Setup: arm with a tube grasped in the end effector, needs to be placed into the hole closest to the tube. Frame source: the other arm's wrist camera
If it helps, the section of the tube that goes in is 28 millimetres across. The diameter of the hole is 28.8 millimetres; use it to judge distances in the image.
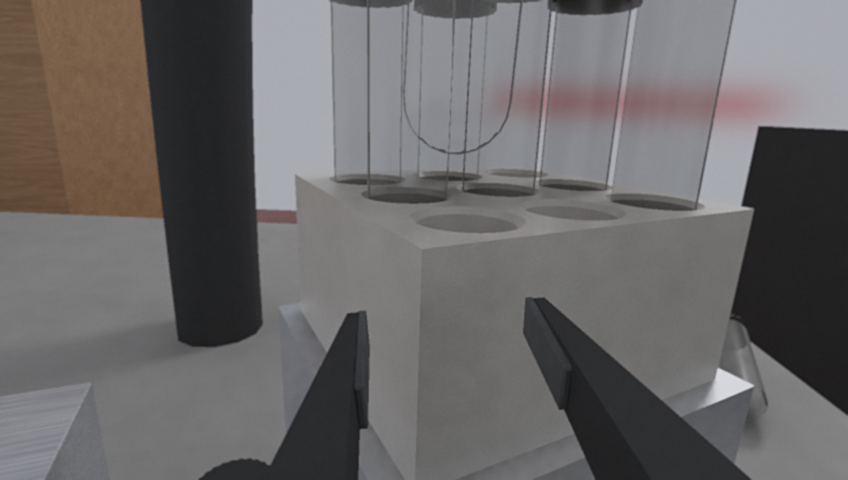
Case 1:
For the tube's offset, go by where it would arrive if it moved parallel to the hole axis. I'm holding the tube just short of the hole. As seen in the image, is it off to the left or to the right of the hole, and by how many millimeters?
To the left, 4.9 mm
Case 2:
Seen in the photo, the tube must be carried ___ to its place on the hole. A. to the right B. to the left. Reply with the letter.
A
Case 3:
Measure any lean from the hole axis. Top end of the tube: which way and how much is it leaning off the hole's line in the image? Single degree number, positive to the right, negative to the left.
2°
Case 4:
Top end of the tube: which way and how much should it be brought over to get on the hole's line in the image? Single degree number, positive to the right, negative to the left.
-2°
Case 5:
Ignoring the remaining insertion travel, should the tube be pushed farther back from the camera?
Yes.
